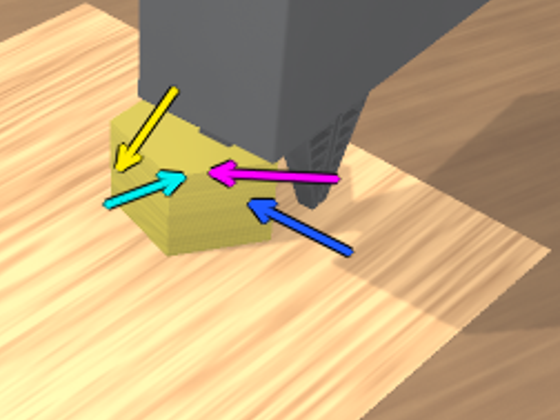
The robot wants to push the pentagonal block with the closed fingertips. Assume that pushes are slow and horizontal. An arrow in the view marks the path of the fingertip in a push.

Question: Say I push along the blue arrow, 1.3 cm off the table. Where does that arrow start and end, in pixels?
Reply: From [348, 252] to [253, 203]

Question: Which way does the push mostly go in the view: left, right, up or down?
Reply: left

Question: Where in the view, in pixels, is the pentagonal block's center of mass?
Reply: [200, 165]

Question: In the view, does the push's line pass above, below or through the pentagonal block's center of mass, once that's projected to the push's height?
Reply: Through it

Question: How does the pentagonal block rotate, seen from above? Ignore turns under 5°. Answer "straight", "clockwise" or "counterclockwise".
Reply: straight
